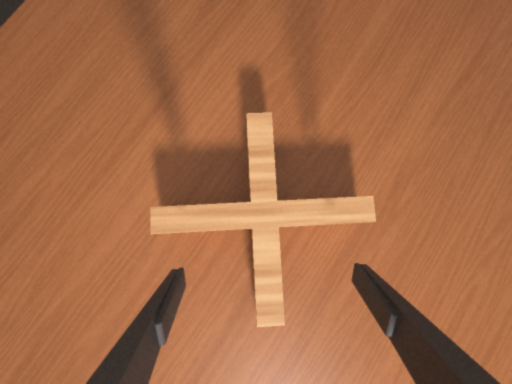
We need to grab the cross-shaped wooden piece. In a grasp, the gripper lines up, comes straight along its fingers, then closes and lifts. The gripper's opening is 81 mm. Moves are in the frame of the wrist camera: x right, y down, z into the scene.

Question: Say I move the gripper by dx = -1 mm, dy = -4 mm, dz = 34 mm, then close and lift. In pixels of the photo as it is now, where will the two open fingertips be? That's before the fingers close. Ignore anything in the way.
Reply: (201, 248) and (328, 245)

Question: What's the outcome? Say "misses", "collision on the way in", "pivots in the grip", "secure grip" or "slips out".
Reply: secure grip

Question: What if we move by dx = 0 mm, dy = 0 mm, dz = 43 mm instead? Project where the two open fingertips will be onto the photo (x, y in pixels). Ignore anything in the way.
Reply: (205, 251) and (324, 249)

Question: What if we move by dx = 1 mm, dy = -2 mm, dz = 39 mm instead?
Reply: (206, 250) and (328, 247)

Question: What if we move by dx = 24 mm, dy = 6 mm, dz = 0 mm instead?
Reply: (234, 288) and (400, 283)
